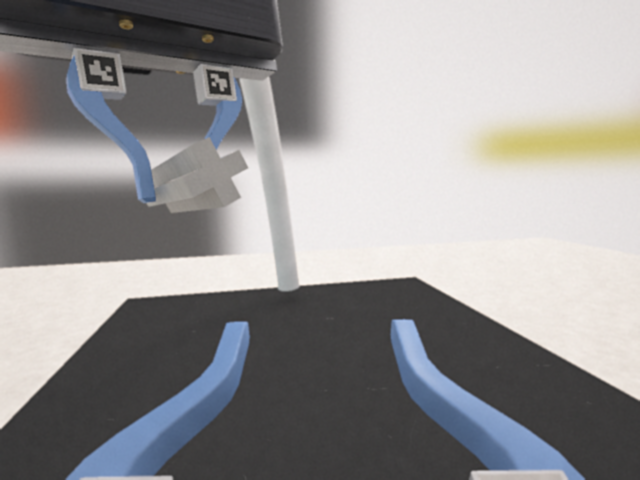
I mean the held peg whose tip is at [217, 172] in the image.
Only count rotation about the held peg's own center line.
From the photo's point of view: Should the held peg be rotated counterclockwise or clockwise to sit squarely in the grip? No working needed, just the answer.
clockwise
